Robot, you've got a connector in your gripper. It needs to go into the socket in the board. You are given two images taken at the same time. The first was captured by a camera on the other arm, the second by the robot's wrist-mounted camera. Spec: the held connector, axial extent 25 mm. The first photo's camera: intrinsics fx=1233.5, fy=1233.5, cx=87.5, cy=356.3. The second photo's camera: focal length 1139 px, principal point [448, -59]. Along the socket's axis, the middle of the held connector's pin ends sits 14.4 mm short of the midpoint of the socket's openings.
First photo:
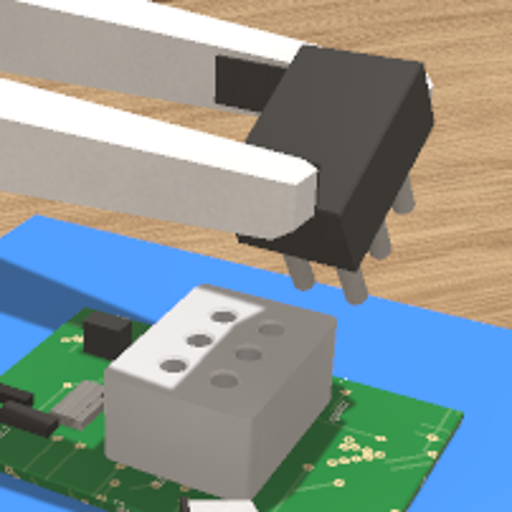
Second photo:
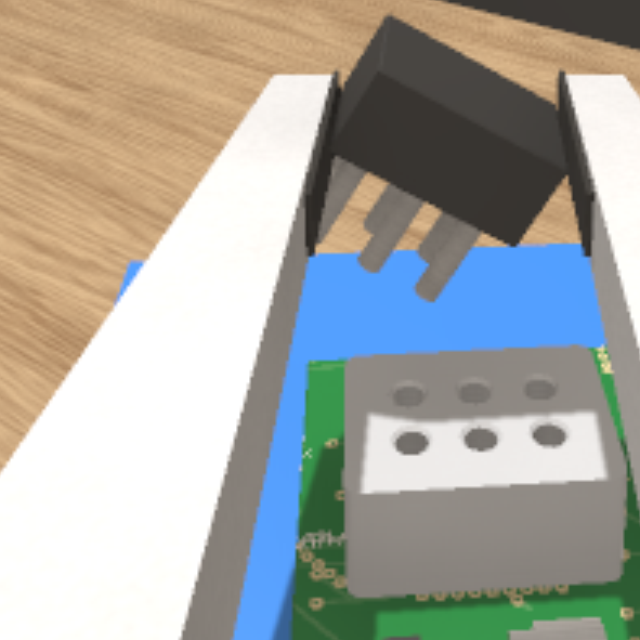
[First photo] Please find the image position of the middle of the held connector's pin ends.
[354, 243]

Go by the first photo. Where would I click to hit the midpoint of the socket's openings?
[223, 345]

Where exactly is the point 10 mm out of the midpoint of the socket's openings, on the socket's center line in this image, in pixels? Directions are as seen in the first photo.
[225, 284]

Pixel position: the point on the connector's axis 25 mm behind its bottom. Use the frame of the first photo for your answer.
[319, 126]

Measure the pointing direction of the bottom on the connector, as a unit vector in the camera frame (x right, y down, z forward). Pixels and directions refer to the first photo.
[0.34, 0.52, 0.78]

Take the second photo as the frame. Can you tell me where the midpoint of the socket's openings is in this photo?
[477, 412]

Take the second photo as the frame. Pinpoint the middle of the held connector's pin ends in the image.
[371, 245]

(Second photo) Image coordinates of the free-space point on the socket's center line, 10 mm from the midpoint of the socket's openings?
[478, 340]

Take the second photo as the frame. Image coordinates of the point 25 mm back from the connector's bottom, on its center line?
[473, 90]

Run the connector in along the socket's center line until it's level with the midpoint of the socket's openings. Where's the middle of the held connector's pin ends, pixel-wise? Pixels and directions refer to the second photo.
[373, 343]

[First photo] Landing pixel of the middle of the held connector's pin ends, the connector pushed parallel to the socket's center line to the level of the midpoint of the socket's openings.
[345, 331]

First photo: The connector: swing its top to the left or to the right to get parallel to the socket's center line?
right

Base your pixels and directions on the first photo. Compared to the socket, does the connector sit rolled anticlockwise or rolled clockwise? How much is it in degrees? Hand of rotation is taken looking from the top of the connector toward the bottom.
clockwise, 4°

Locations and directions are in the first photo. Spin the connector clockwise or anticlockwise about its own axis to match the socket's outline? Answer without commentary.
anticlockwise

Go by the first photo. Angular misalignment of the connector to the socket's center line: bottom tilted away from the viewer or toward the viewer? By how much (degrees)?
away, 27°

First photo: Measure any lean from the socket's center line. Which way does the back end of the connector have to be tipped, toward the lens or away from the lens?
Away from the lens

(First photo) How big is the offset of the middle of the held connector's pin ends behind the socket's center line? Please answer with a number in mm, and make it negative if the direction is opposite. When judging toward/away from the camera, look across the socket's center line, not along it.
+6.0

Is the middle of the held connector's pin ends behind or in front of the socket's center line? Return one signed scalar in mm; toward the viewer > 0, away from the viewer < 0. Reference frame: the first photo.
-6.0

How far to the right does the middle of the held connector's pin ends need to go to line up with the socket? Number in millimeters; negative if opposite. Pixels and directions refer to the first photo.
-17.5

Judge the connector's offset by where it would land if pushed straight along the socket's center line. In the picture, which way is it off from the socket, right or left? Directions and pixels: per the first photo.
right

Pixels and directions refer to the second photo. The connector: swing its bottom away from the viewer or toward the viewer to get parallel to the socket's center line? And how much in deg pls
toward, 3°
